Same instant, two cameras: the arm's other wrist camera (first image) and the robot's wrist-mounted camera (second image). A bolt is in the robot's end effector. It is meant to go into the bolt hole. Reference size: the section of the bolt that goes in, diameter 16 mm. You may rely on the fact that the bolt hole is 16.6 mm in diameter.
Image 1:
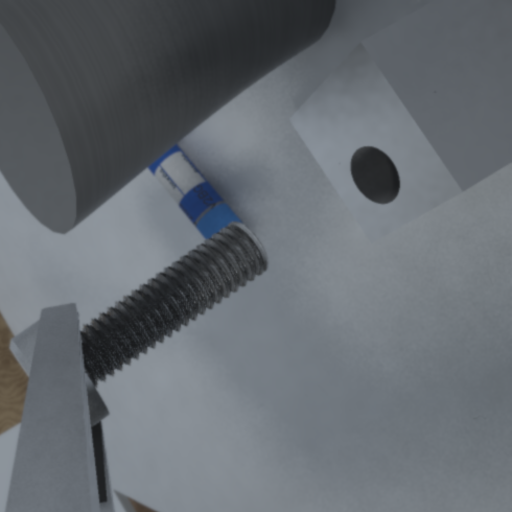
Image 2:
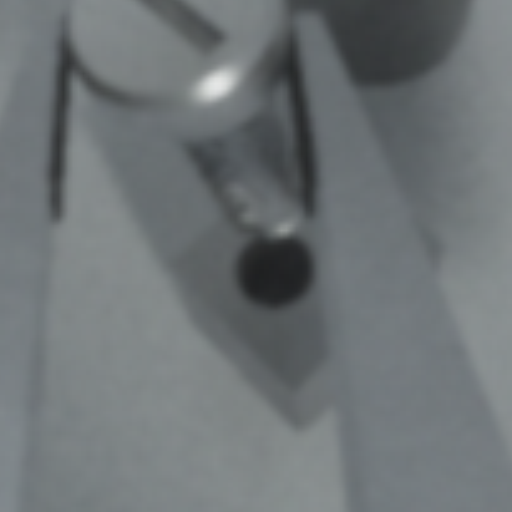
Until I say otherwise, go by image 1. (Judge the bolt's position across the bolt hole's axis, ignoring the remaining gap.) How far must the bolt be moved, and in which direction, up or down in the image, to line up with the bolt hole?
0.7 mm down
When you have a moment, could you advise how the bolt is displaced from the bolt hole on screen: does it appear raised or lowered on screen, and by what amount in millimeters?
Raised, 0.7 mm
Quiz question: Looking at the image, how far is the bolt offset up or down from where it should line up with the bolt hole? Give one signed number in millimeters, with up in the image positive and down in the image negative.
+0.7 mm
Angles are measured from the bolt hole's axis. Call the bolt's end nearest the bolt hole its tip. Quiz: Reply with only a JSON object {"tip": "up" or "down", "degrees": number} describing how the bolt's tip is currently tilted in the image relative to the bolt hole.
{"tip": "up", "degrees": 4}
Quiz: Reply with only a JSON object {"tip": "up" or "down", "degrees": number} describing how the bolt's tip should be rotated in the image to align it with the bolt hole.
{"tip": "down", "degrees": 4}
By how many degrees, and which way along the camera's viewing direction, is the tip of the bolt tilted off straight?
8° toward the camera
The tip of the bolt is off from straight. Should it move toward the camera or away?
away
